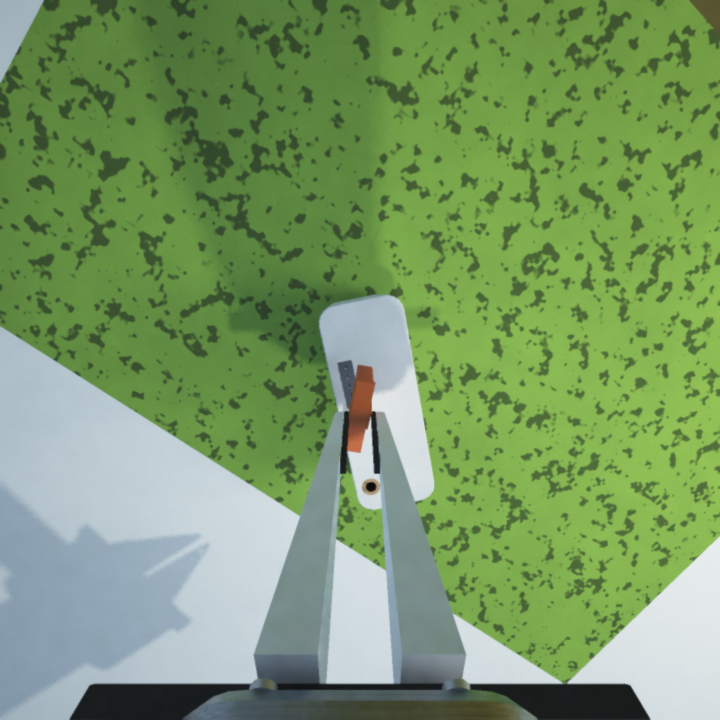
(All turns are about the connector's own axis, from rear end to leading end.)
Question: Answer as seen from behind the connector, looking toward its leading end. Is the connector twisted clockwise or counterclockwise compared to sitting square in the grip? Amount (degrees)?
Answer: 10.1° clockwise
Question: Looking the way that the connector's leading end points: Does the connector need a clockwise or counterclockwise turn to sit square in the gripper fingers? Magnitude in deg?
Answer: 10.1° counterclockwise
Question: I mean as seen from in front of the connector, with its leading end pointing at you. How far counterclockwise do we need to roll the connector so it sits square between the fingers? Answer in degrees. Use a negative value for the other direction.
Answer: -10.1
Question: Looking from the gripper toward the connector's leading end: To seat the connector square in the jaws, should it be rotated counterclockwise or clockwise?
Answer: Counterclockwise
